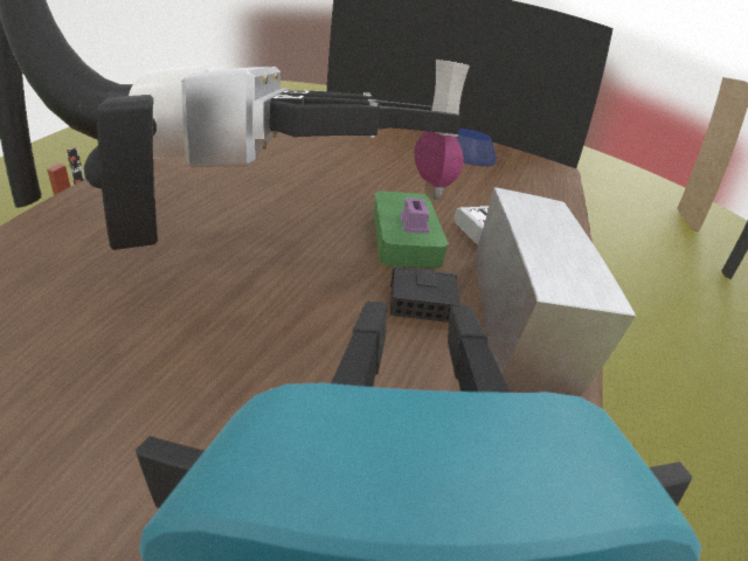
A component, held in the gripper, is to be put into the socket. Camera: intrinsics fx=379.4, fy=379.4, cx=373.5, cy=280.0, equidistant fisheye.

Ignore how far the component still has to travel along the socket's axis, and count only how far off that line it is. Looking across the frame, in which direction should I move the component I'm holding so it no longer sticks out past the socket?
To the left.
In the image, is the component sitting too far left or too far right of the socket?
Right
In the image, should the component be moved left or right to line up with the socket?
Left
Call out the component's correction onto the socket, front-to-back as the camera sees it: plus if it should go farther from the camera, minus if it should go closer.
+10 mm
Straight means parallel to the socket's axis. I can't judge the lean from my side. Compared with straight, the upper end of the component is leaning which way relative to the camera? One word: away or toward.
away
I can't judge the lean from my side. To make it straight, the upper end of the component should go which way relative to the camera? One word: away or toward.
toward
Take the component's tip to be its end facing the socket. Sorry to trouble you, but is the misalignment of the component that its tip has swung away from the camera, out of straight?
No
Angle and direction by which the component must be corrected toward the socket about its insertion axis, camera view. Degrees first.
21° clockwise
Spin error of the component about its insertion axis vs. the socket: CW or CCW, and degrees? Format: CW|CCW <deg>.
CCW 21
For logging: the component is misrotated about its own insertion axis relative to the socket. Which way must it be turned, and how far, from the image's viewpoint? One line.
clockwise 21 degrees
